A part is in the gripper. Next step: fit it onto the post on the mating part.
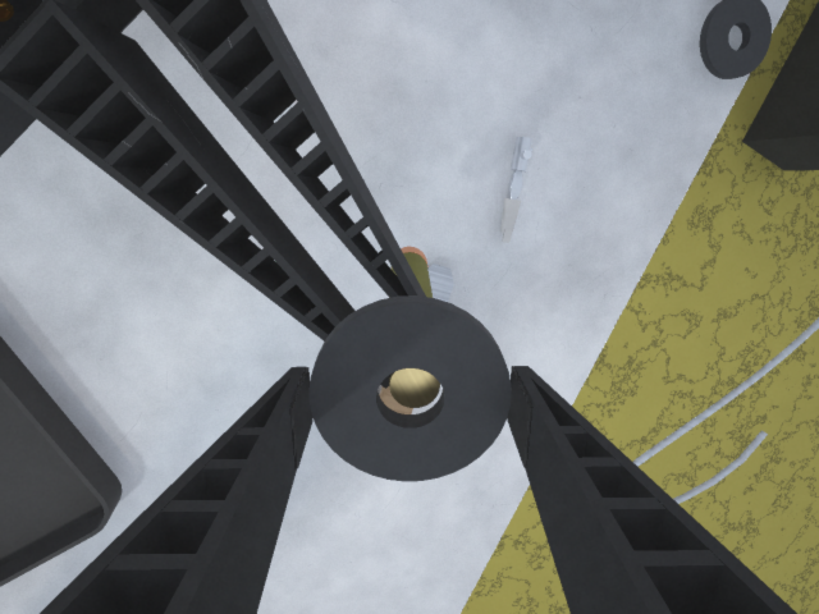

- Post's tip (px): (414, 386)
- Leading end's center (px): (410, 386)
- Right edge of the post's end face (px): (440, 385)
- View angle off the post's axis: 29°
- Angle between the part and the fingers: 0°
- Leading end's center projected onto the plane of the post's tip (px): (409, 379)

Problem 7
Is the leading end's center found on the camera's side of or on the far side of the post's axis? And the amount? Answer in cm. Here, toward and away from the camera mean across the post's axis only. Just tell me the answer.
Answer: 0.20 cm to the camera's side

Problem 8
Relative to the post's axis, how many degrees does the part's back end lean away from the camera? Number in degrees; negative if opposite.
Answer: 0
